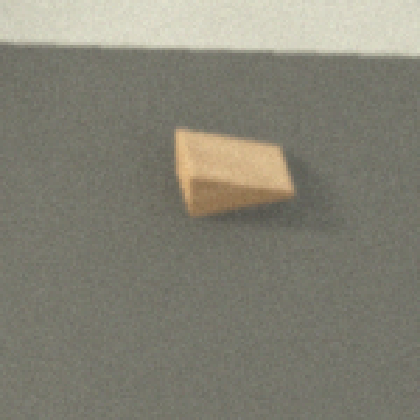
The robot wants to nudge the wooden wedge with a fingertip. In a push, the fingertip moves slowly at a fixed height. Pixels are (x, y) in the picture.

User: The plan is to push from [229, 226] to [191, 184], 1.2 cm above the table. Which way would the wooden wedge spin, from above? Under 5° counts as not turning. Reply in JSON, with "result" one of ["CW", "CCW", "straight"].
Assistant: {"result": "CW"}
